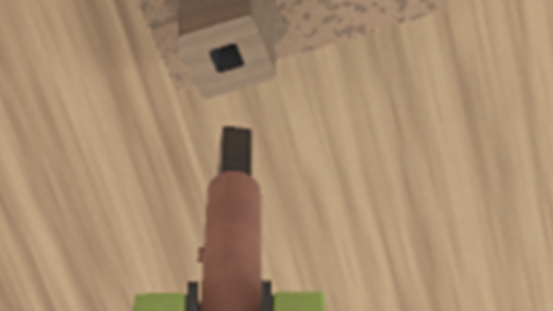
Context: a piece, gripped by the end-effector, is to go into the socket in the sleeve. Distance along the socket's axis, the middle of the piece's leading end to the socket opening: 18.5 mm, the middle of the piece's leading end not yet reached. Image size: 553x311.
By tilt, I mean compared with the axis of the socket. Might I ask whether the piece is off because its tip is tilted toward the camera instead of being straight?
No
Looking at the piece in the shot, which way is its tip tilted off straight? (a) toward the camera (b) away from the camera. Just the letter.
b
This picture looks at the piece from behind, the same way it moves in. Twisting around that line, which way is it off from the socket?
Clockwise.
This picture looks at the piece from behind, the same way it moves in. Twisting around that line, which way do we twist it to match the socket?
Counterclockwise.
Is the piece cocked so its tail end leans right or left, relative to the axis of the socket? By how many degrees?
1 deg left
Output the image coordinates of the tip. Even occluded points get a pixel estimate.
(235, 138)
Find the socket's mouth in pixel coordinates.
(226, 58)
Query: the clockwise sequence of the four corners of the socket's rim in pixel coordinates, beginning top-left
(207, 50), (235, 41), (246, 65), (217, 74)
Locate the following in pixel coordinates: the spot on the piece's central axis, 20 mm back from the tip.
(232, 240)
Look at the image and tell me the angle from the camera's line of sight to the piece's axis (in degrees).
35
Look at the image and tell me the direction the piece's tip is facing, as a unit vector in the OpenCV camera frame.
[-0.01, -0.36, 0.93]
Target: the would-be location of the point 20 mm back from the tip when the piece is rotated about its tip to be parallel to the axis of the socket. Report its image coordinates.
(236, 248)
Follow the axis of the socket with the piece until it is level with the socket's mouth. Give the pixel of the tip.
(235, 57)
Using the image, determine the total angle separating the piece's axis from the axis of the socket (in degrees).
4
